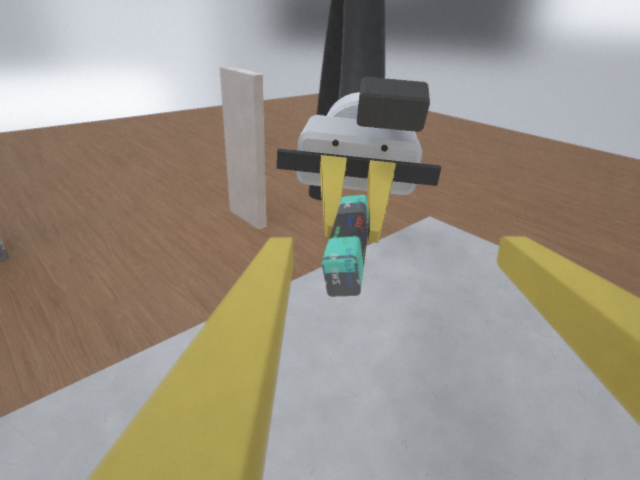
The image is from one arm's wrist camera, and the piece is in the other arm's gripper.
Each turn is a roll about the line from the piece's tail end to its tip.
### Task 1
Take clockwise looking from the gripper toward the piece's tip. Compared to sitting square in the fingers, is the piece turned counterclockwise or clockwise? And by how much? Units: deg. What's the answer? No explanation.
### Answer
clockwise, 14°

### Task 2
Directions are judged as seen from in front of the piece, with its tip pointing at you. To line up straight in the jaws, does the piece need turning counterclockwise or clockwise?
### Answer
clockwise
